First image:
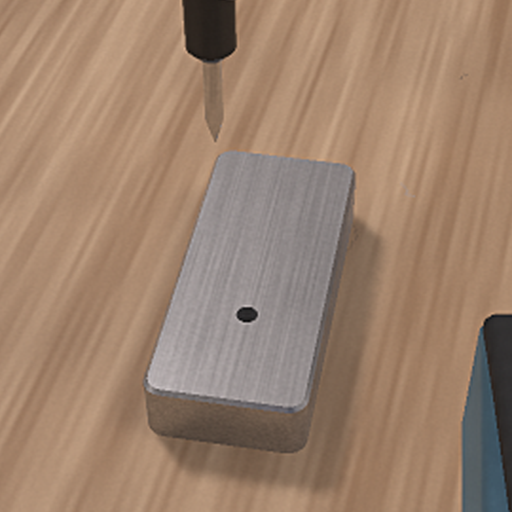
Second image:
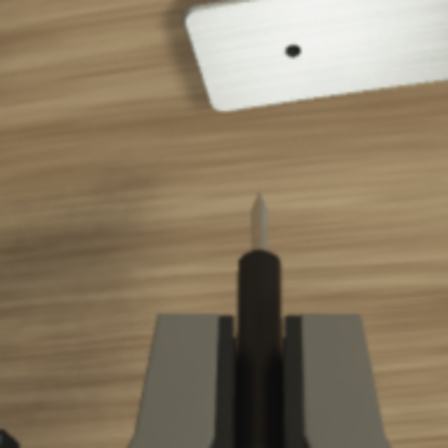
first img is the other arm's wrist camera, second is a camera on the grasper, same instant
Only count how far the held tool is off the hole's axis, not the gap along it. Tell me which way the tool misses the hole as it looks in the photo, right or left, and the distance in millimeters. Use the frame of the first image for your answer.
Left, 4 millimeters
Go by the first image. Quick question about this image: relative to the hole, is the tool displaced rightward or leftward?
It's displaced leftward.
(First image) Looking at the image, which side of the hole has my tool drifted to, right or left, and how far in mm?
Left, 4 mm
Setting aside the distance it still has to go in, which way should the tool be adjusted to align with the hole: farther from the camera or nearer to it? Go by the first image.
Farther
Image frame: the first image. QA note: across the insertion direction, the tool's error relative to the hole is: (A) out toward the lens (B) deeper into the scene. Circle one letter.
A
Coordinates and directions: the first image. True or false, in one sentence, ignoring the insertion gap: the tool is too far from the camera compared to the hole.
False, it is not too far from the camera.
